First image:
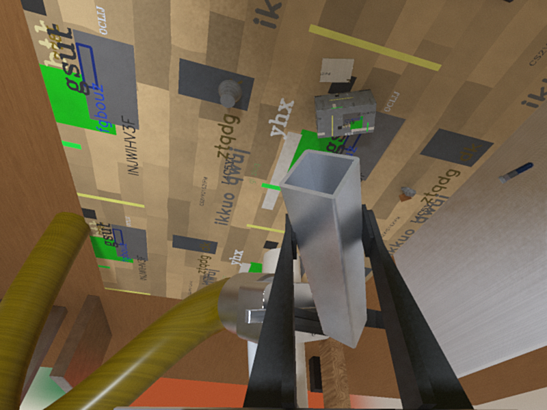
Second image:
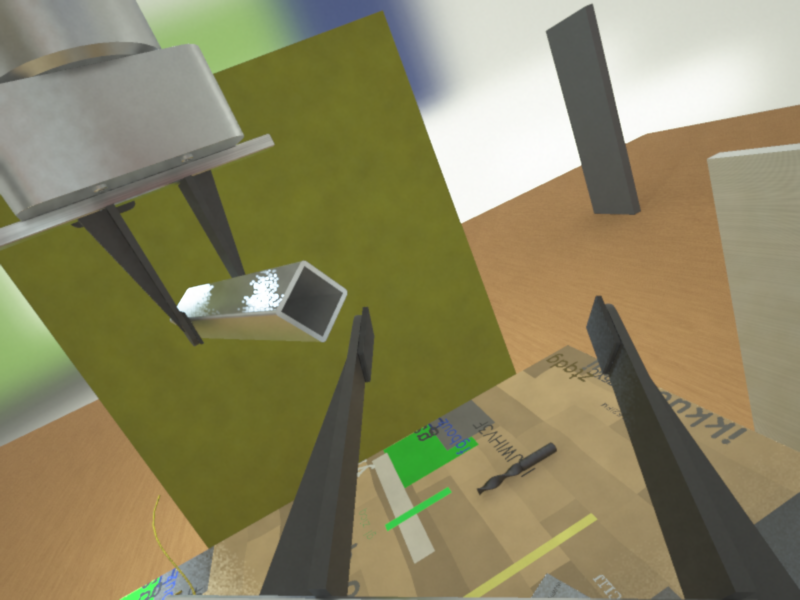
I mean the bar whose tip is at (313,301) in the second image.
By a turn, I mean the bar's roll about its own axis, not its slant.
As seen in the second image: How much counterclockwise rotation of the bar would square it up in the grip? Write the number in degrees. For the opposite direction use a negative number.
-30
